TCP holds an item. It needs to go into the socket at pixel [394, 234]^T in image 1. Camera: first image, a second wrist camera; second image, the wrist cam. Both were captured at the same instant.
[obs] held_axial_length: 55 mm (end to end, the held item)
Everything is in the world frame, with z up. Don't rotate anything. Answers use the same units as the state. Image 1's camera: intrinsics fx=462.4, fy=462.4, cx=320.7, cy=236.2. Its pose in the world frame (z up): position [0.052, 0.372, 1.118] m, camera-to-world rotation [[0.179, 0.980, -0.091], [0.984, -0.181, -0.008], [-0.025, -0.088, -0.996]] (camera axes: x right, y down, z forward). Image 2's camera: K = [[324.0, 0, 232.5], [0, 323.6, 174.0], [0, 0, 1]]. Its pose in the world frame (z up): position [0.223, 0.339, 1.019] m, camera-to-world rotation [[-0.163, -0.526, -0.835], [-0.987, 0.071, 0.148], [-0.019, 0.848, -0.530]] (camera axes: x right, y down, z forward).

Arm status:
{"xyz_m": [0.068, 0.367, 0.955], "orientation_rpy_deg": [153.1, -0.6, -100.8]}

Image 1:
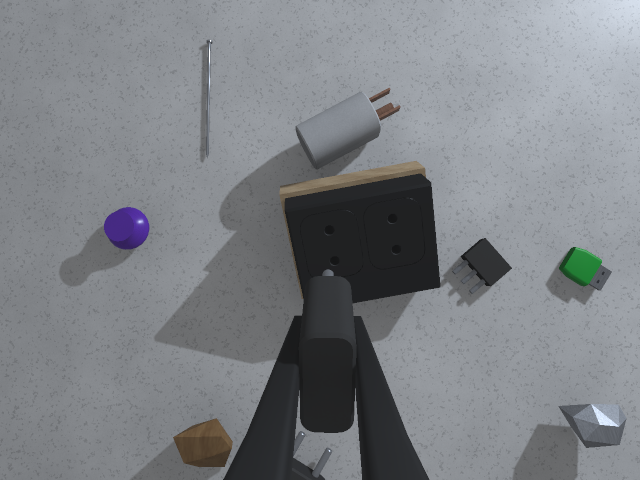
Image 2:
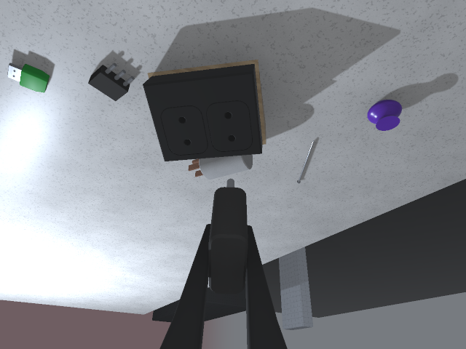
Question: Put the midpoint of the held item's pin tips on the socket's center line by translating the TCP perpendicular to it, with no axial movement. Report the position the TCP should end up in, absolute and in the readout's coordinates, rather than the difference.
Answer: [0.077, 0.409, 0.950]
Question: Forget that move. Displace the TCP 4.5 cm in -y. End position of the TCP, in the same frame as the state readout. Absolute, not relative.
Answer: [0.068, 0.322, 0.955]
